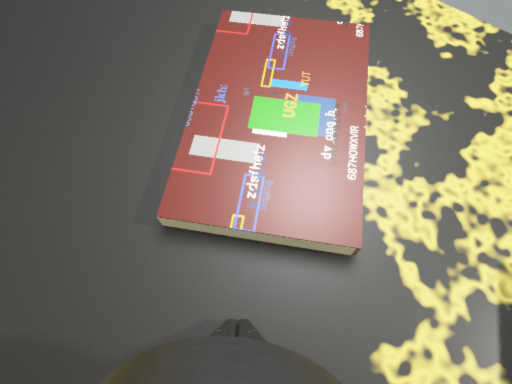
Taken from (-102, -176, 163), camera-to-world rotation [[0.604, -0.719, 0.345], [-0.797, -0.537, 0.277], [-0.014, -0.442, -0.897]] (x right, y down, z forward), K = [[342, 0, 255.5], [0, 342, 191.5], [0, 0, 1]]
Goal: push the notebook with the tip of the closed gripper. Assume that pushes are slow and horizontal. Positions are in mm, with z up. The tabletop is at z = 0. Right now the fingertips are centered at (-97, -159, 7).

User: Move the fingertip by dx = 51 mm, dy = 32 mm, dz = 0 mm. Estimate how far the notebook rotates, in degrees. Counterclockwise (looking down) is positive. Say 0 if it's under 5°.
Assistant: 0

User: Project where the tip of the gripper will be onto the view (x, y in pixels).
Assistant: (251, 196)

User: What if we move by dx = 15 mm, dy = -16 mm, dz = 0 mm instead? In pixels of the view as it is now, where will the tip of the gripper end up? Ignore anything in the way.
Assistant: (288, 318)

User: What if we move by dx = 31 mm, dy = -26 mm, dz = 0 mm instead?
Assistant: (328, 302)

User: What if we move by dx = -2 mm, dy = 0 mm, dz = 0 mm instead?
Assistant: (235, 327)
